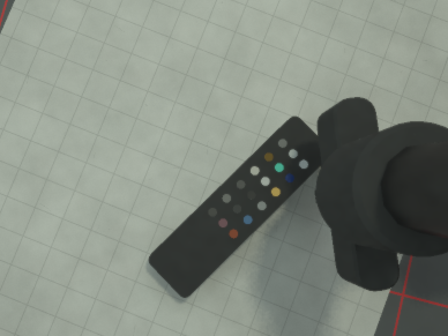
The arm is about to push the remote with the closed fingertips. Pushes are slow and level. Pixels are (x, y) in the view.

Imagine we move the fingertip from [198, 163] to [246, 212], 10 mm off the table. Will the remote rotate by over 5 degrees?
No.
